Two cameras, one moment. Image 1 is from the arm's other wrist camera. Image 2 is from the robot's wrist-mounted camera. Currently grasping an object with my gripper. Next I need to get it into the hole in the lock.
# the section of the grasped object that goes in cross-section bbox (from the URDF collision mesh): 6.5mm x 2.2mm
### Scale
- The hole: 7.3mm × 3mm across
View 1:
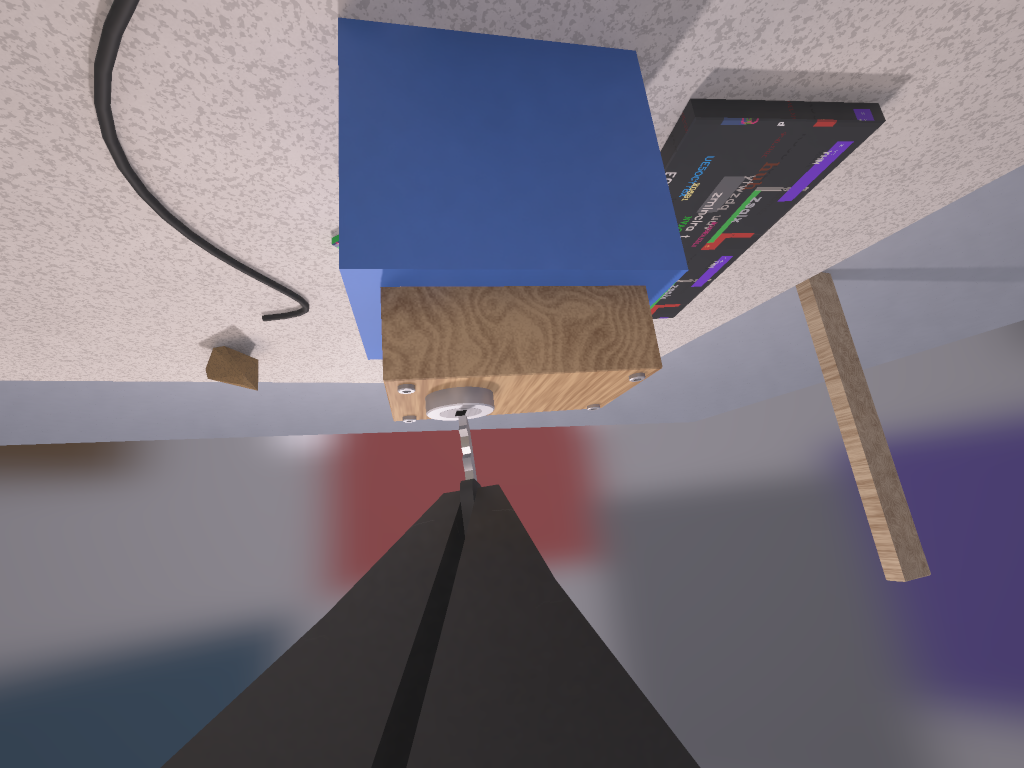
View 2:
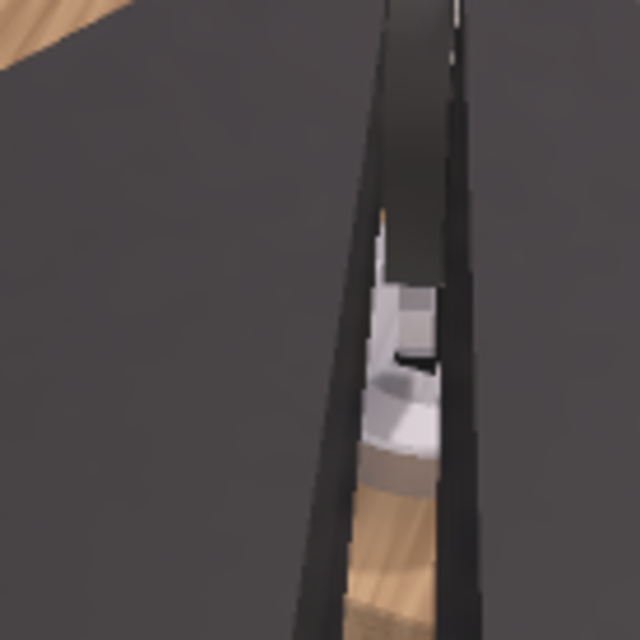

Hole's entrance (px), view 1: x=460, y=413
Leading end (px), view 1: x=462, y=416
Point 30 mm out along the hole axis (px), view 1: x=469, y=518
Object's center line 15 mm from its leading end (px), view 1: x=469, y=468
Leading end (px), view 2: x=416, y=343
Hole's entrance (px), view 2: x=429, y=328
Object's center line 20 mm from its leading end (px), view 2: x=420, y=161
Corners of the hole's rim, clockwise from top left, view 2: x=424, y=282, x=466, y=295, x=434, y=376, x=391, y=363
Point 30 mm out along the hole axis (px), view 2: x=475, y=9
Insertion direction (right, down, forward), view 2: [-0.10, 0.72, 0.68]
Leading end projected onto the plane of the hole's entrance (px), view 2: x=414, y=360
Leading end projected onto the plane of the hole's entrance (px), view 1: x=462, y=410
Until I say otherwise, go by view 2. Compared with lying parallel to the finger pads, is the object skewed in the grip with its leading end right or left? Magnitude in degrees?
Right, 1.4 deg
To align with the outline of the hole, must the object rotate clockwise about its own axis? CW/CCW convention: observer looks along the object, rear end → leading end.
Yes
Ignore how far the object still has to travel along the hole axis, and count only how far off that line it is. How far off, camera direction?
3 mm too close to the camera.
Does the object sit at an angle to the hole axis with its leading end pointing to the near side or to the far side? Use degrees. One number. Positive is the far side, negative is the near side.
5.7
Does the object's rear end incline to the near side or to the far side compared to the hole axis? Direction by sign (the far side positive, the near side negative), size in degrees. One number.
-5.7
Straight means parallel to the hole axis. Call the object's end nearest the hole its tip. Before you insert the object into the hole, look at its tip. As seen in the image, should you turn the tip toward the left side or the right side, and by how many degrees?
The left side, 3.5 degrees
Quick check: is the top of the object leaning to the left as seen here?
Yes.
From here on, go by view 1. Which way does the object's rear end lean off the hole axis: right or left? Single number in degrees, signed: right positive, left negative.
3.0
